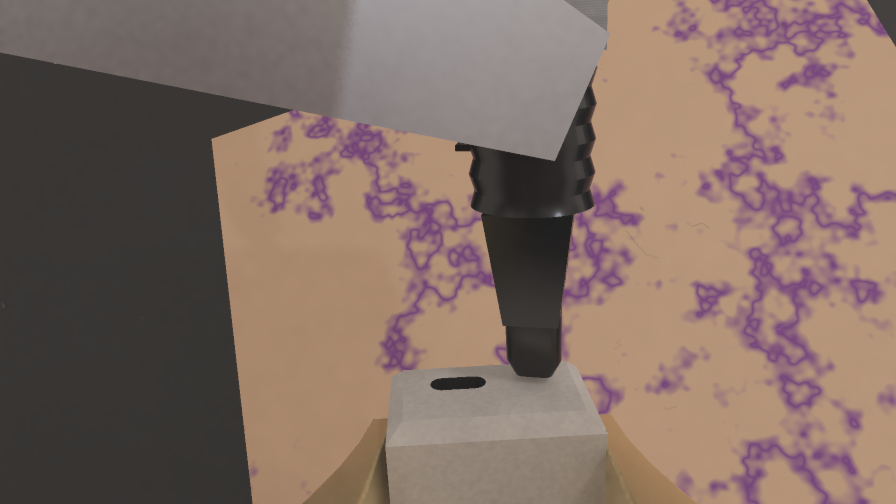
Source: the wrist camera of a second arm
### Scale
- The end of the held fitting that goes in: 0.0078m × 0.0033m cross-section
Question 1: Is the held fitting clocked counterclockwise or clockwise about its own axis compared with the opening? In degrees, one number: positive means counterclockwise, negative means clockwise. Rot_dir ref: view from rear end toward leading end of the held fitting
-15.7
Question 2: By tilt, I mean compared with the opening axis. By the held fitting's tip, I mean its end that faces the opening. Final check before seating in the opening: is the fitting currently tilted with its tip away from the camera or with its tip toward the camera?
It is tilted with its tip 1.9° away from the camera.
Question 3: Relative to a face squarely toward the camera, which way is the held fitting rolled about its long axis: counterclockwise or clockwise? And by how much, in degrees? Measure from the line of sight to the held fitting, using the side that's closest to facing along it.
6.8° clockwise
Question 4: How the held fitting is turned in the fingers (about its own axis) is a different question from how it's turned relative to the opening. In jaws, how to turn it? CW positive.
-15.7°
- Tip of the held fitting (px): x=534, y=373
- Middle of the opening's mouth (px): x=458, y=383
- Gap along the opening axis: 1.1 mm
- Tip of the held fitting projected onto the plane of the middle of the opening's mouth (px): x=534, y=380
